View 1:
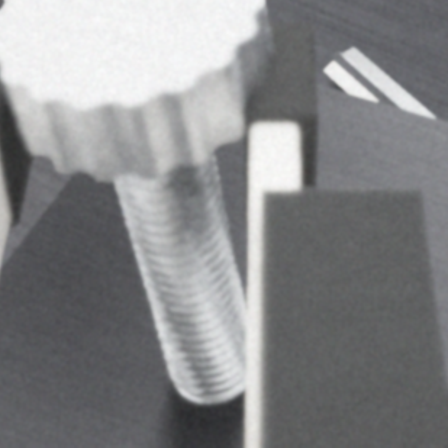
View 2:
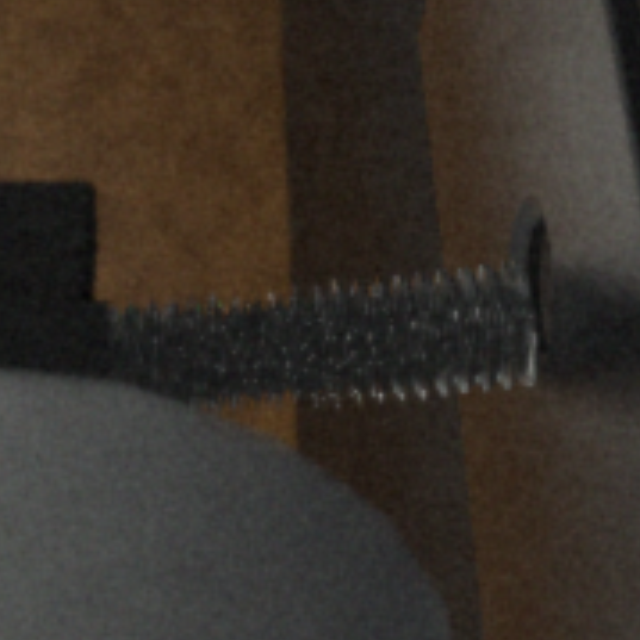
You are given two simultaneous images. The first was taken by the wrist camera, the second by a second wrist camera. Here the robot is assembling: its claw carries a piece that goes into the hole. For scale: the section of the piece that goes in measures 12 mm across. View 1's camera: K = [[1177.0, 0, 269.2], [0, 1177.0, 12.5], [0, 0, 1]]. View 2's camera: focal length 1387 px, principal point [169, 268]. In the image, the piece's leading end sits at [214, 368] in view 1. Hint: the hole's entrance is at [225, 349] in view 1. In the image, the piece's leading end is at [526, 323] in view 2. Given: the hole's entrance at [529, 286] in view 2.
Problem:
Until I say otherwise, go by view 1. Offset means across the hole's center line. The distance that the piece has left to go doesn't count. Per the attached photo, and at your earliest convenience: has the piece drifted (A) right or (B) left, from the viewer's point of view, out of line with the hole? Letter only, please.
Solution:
B

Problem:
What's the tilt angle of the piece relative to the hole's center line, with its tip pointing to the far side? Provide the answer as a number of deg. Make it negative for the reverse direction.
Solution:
0

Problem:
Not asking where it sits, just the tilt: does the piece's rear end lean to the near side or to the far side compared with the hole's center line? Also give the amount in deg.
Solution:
0°

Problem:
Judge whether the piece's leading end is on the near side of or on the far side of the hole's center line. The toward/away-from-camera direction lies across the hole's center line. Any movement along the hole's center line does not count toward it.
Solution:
near side

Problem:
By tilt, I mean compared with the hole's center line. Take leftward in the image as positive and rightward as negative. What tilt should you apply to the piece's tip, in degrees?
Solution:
7°

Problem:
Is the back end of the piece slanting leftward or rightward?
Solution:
It slants leftward.

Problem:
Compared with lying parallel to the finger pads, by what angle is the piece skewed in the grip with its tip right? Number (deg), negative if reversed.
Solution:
7
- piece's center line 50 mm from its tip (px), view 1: [149, 106]
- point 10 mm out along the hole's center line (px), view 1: [223, 304]
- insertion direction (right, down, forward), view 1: [0.00, 0.78, 0.63]
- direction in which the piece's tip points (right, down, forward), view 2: [0.99, -0.11, -0.08]
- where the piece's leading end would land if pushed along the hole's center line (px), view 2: [535, 323]
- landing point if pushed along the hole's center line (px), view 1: [214, 371]
